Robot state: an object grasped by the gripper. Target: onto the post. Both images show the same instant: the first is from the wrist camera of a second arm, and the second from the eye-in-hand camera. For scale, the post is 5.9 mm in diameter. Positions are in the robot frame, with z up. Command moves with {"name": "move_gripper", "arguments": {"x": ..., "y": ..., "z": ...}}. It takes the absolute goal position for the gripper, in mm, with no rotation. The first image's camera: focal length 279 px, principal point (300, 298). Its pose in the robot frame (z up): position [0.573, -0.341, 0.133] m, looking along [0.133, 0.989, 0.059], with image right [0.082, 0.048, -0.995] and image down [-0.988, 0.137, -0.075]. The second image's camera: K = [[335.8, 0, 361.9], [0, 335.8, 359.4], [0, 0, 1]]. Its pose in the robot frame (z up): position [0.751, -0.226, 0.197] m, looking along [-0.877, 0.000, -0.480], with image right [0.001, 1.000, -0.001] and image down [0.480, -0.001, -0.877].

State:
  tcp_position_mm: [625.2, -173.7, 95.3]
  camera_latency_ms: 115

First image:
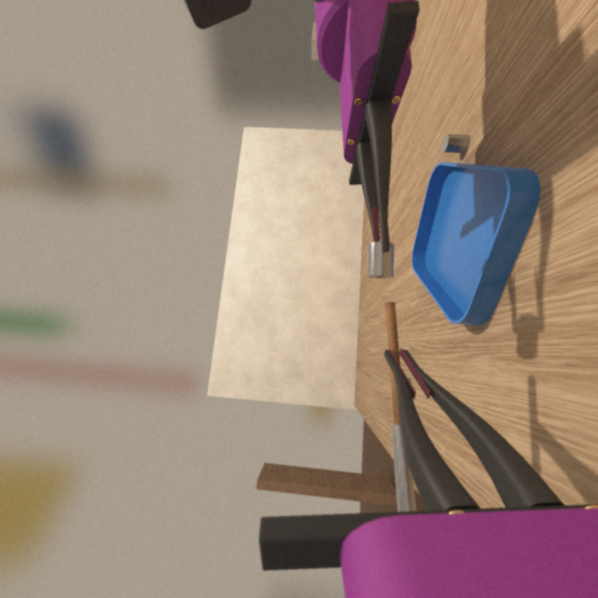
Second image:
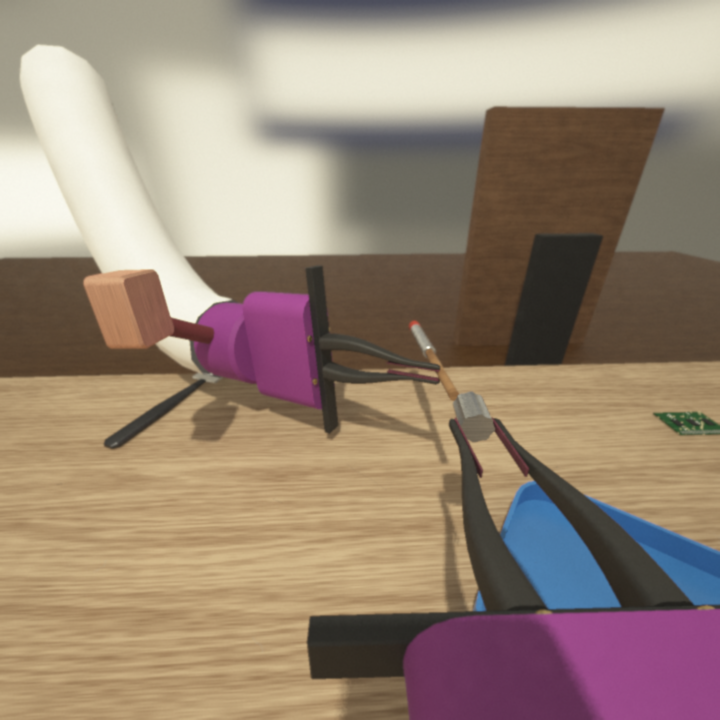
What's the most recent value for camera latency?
115 ms
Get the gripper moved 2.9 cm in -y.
{"name": "move_gripper", "arguments": {"x": 625.2, "y": -202.7, "z": 95.3}}
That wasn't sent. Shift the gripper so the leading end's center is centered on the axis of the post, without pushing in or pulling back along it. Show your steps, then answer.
Now at [625.2, -173.7, 95.3]
Move by [0.5, -2.1, -4.0]
x: 625.2 + 0.5 = 625.7
y: -173.7 - 2.1 = -175.8
z: 95.3 - 4.0 = 91.3
Answer: {"name": "move_gripper", "arguments": {"x": 625.7, "y": -175.8, "z": 91.3}}
